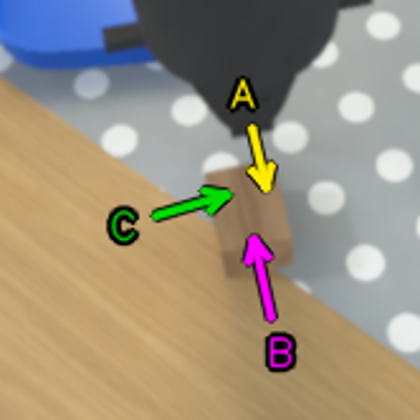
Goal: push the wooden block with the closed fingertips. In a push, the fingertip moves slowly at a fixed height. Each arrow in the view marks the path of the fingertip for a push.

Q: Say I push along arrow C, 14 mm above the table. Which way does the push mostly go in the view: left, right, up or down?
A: right

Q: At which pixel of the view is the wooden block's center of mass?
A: (249, 219)

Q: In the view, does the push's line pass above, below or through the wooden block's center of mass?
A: Above it

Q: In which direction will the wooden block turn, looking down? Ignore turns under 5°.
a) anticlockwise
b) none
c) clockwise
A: c
